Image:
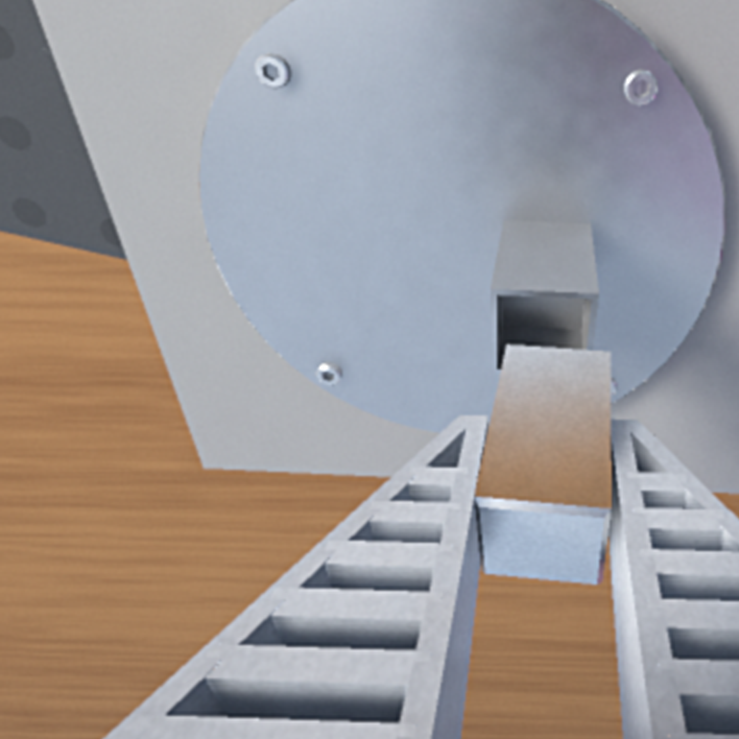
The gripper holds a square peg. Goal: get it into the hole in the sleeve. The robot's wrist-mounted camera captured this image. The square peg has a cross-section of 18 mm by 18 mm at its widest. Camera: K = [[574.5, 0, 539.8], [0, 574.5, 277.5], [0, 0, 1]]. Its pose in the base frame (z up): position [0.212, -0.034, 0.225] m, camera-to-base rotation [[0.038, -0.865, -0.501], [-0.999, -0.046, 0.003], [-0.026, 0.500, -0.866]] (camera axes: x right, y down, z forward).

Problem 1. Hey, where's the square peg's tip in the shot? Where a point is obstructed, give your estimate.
(557, 382)
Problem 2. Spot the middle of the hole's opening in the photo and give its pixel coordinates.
(542, 335)
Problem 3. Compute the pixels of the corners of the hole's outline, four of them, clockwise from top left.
(497, 294), (591, 299), (584, 373), (497, 369)
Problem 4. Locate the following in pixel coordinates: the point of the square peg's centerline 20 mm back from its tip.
(548, 474)
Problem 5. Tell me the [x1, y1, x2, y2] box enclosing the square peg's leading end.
[512, 345, 605, 416]
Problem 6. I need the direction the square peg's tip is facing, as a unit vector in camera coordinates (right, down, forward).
[0.10, -0.56, 0.82]
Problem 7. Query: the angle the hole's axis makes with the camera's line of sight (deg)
36
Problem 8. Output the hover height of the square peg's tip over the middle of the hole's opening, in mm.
12.7
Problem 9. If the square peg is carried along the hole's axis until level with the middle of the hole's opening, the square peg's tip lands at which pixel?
(557, 341)
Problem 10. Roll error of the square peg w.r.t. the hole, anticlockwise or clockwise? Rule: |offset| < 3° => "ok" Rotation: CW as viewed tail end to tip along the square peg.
ok
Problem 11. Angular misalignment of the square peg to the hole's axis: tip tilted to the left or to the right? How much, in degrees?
4° right
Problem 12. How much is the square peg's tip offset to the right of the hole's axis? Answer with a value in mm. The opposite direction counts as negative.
3.1
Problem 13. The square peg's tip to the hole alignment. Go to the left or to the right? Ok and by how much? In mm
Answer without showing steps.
3.1 mm left
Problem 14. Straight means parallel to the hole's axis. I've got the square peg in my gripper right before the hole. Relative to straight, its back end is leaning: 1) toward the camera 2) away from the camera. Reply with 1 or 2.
2
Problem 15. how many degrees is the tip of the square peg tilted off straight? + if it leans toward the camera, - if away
+4°
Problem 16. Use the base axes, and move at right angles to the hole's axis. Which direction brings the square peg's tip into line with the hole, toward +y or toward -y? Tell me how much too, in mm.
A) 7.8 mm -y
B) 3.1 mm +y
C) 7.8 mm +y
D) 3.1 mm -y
B
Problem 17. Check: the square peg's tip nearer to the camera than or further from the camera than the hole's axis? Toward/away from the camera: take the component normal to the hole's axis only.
further
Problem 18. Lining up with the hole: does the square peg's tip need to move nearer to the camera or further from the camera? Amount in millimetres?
1.3 mm nearer
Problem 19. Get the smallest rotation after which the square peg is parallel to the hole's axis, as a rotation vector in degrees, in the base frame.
[4, 5, 0]
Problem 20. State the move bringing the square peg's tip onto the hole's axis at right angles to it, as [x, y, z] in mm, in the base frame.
[1.2, 3.1, 0.0]
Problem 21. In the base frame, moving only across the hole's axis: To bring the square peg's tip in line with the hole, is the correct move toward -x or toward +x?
+x
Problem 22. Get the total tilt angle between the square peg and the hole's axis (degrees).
6
